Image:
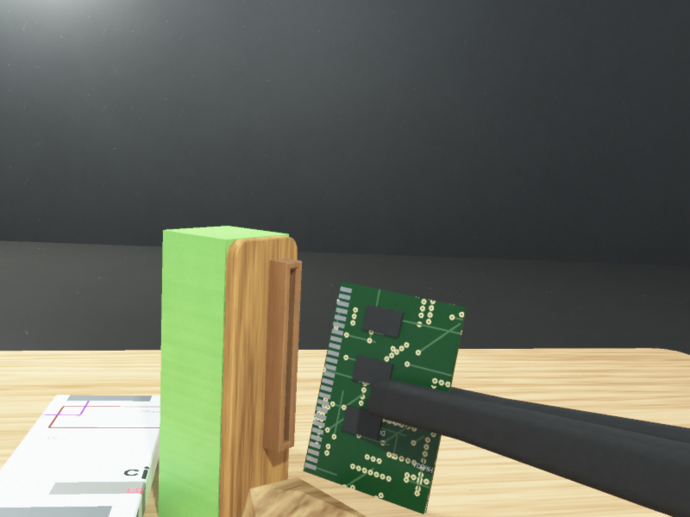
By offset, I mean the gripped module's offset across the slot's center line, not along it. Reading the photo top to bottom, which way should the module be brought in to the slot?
Toward the top
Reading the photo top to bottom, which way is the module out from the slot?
Toward the bottom
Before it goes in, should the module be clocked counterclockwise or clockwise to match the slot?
counterclockwise
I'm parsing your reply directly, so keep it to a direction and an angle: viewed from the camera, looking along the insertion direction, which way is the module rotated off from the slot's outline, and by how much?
clockwise 12°
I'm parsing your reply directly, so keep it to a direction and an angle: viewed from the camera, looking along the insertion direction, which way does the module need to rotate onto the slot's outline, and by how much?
counterclockwise 12°
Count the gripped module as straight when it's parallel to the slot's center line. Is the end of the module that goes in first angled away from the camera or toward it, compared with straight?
toward
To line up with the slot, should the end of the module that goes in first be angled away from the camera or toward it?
away
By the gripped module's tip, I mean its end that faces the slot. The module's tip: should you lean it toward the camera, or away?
away
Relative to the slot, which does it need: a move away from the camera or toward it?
away
